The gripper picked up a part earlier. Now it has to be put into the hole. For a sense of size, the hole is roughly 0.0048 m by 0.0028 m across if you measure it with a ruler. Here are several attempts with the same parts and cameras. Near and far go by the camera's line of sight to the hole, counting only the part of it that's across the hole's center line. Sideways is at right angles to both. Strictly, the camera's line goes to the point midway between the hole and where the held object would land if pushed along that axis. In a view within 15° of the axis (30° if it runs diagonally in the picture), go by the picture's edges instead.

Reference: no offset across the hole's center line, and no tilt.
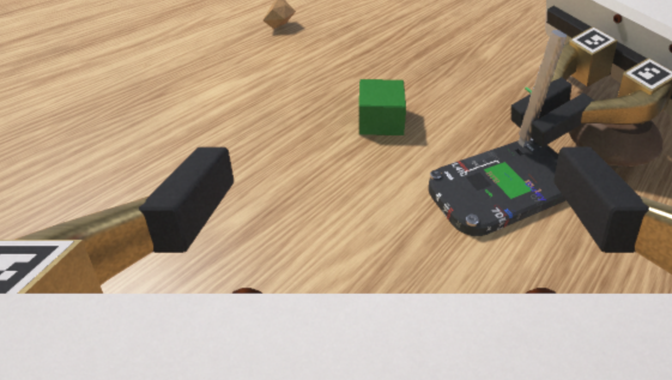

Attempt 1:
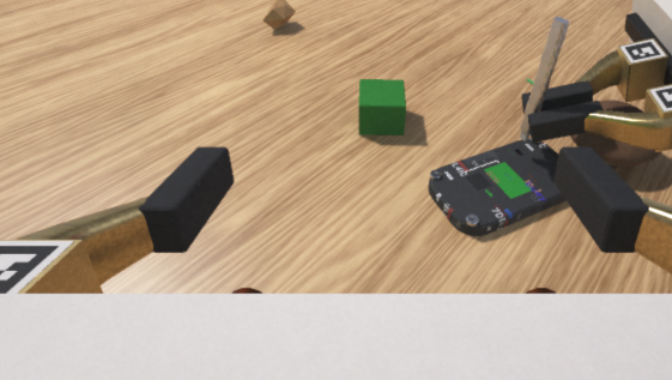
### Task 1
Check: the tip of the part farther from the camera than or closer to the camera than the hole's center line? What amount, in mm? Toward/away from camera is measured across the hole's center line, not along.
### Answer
closer, 2.3 mm
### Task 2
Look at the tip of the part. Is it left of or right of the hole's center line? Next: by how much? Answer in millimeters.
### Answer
left, 0.2 mm
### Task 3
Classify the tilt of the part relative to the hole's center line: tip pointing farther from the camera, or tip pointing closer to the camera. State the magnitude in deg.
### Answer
closer, 2.8°

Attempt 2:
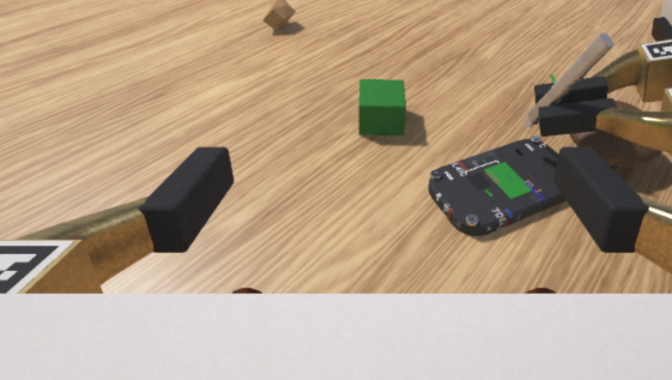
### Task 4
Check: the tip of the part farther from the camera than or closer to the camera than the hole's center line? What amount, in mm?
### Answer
farther, 2.1 mm
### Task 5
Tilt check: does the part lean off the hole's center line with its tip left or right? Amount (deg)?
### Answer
left, 16.7°
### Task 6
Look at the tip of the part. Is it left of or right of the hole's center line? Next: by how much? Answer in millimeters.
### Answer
left, 0.6 mm
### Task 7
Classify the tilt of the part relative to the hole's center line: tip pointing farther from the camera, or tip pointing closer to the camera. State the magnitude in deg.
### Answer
farther, 14.4°

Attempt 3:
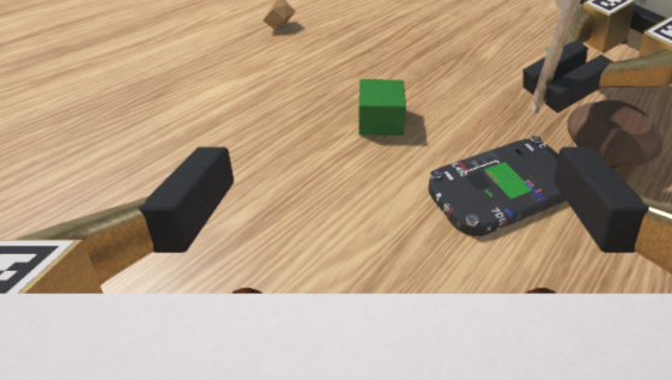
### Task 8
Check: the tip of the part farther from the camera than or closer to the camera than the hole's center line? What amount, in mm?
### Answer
farther, 0.8 mm
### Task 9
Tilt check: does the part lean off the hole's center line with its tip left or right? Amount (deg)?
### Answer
0.0°
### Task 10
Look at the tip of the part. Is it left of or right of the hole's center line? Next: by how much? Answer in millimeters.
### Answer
right, 0.7 mm
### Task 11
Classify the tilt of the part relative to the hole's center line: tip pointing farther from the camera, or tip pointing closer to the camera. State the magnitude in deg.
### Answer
farther, 4.5°

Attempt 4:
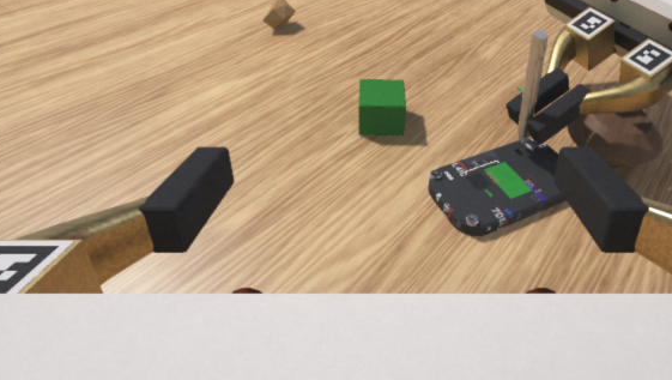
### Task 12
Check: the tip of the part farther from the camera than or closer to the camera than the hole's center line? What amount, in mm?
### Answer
closer, 1.3 mm
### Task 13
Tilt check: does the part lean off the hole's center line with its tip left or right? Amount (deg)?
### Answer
right, 6.1°
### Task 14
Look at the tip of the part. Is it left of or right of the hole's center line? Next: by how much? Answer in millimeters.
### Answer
left, 0.4 mm
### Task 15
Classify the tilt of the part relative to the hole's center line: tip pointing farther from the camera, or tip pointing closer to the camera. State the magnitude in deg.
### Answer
farther, 8.0°

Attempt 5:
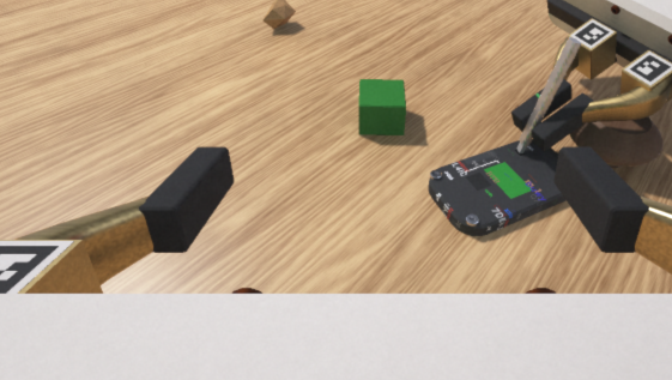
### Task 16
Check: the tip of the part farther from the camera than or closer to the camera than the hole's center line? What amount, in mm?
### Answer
farther, 0.2 mm
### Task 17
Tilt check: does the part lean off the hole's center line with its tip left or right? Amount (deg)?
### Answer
left, 6.9°
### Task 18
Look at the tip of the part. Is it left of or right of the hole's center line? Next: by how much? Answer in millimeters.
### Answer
left, 0.1 mm
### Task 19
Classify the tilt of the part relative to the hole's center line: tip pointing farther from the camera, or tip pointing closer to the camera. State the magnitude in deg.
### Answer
closer, 9.3°

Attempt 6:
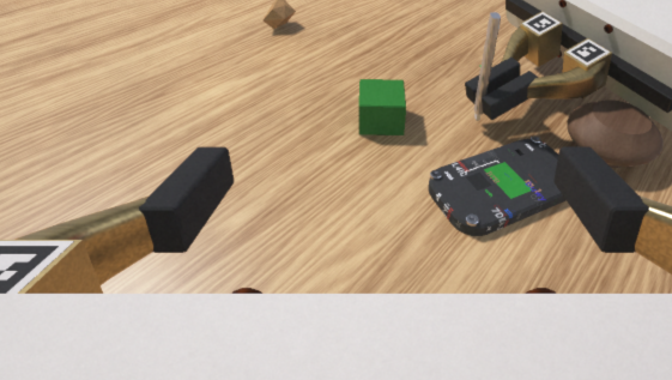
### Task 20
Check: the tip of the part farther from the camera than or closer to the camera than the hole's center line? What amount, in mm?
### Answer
farther, 19.2 mm
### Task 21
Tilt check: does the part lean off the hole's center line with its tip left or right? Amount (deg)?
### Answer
right, 1.9°
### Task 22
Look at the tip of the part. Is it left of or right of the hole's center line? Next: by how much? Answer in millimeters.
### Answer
left, 27.3 mm
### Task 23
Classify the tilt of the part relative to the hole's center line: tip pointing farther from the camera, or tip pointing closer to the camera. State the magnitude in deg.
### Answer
farther, 2.0°

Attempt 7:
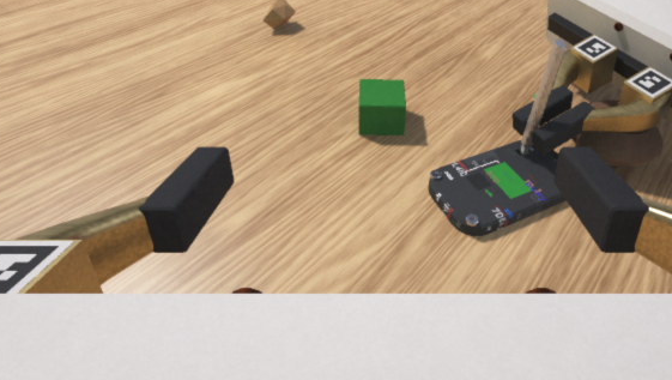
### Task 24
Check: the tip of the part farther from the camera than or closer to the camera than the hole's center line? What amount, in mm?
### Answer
closer, 0.9 mm
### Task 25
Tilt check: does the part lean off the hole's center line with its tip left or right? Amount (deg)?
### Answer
0.0°
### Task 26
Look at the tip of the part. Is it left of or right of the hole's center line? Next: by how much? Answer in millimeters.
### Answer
right, 1.9 mm
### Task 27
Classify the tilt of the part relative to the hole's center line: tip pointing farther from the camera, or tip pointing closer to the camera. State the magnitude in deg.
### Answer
0.0°
